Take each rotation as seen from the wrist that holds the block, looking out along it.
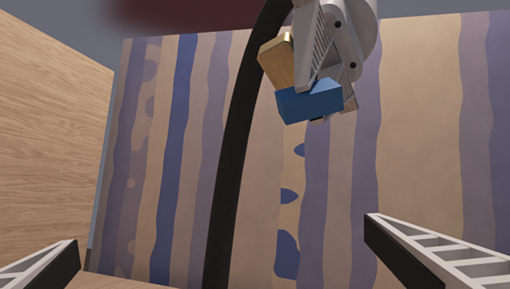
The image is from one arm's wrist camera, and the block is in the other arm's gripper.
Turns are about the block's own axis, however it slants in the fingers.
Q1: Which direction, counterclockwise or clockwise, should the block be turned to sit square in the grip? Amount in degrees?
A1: 15° clockwise
